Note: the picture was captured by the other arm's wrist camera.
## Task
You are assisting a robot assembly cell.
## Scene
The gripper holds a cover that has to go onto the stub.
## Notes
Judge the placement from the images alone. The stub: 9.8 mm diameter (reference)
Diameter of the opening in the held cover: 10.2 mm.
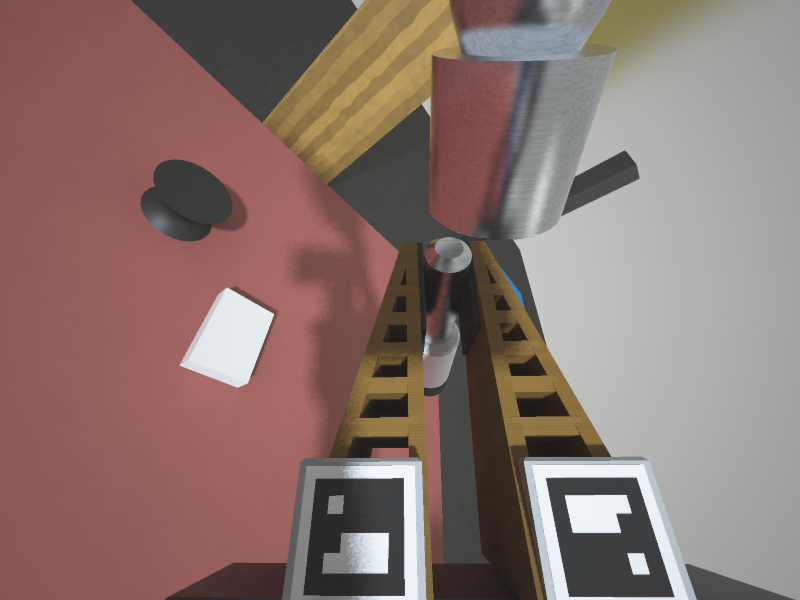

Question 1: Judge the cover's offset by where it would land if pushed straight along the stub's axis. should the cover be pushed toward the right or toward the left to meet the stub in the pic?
toward the left

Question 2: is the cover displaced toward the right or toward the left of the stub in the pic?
toward the right

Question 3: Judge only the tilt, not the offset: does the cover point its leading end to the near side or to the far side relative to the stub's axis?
near side

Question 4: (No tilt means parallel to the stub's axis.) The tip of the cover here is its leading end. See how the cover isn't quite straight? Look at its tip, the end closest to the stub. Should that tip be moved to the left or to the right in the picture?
Left

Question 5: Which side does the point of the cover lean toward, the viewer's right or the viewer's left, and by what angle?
The viewer's right, 5°

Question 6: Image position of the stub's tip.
[449, 247]

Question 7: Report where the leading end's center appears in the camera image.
[491, 206]

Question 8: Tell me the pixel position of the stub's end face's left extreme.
[435, 245]

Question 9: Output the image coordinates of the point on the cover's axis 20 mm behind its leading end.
[517, 59]

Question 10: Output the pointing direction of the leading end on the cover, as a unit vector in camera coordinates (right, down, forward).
[0.04, 0.73, 0.68]

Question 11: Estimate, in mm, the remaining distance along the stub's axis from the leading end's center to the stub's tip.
11.2 mm

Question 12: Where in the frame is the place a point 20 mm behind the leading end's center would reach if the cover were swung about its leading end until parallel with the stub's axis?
[529, 71]

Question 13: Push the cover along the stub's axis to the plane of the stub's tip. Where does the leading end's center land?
[479, 250]
